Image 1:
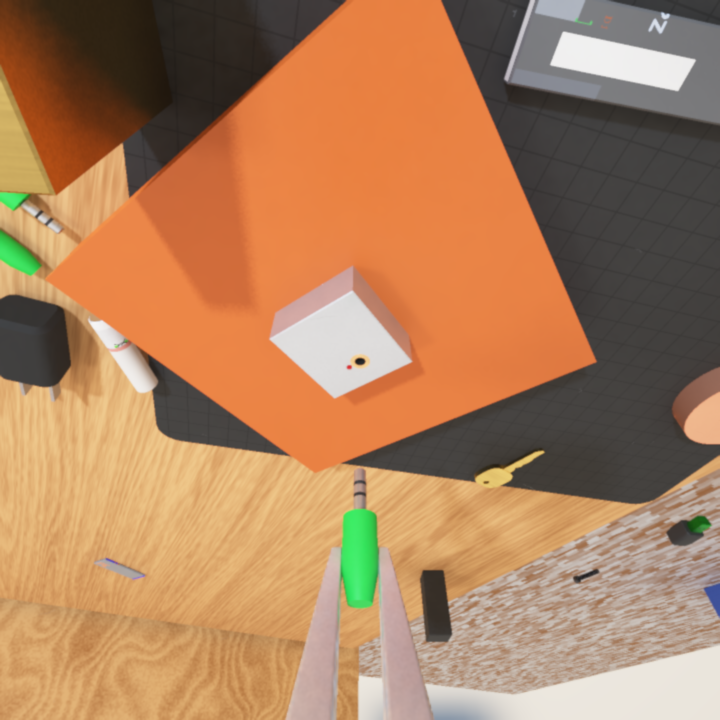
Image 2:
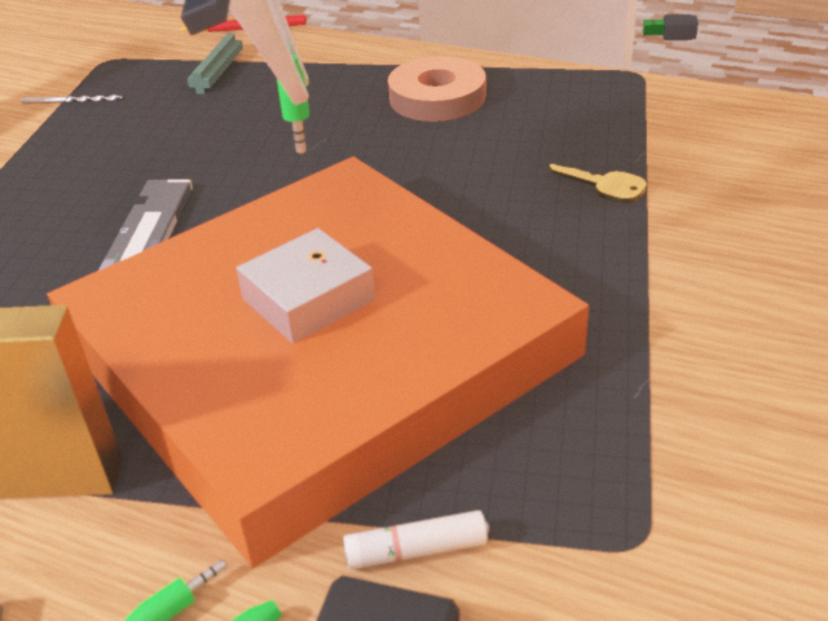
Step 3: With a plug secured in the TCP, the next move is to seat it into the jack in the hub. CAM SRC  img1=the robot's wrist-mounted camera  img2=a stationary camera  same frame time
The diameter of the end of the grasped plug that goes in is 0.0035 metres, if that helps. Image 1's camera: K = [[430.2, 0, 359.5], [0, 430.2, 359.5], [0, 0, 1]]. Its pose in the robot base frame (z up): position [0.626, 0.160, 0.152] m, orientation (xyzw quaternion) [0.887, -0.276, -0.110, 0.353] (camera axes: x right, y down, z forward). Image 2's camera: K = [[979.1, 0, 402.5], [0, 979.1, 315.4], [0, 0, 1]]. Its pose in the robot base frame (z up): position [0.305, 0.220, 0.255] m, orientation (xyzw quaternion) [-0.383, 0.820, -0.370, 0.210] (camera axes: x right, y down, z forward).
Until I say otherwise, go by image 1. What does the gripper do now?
It's lined up and straight, so push it straight in.
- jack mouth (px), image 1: (360, 361)
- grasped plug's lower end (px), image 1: (359, 470)
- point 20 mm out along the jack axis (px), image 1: (360, 403)
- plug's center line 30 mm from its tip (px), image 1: (359, 582)
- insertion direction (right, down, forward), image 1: [0.00, -0.69, 0.73]
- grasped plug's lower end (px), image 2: (301, 151)
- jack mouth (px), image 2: (316, 255)
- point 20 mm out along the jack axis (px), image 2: (310, 211)
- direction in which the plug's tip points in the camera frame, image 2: [0.06, 0.77, 0.64]
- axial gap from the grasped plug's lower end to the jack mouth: 44.7 mm
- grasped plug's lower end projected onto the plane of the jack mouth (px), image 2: (316, 256)
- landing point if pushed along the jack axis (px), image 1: (359, 361)
